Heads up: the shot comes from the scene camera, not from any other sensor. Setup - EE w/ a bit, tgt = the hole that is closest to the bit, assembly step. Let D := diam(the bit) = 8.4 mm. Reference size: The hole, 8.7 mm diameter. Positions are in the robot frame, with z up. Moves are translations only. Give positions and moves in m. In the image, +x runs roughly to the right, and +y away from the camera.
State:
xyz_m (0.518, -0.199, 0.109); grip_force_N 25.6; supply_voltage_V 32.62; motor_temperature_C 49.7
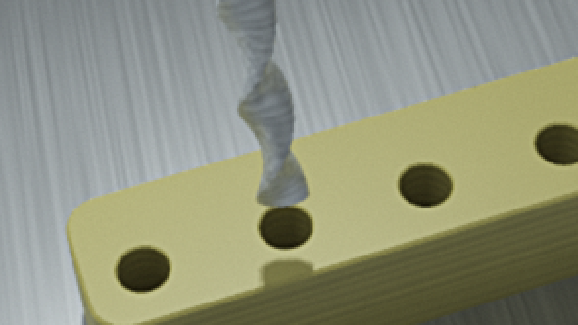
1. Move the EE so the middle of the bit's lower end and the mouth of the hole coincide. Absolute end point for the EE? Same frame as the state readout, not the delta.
(0.519, -0.196, 0.097)
